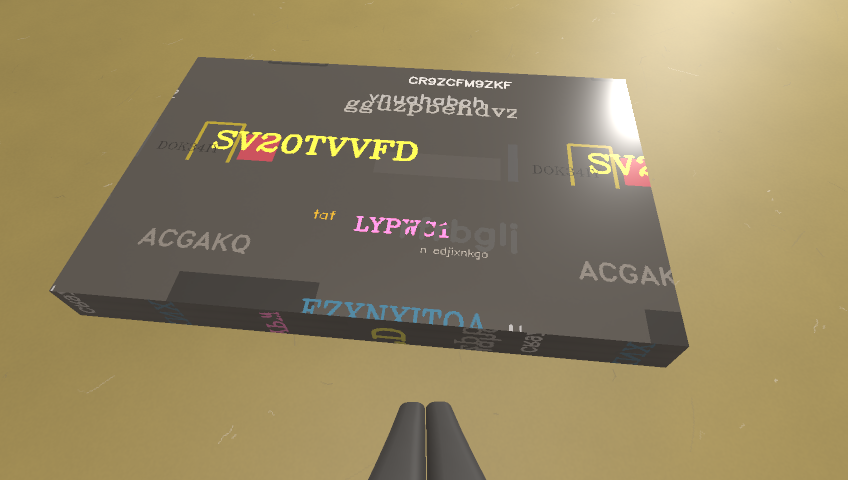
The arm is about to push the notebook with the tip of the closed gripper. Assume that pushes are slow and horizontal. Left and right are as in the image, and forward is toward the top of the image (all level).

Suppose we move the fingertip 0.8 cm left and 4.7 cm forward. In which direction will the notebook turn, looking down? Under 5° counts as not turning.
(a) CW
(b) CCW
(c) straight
c
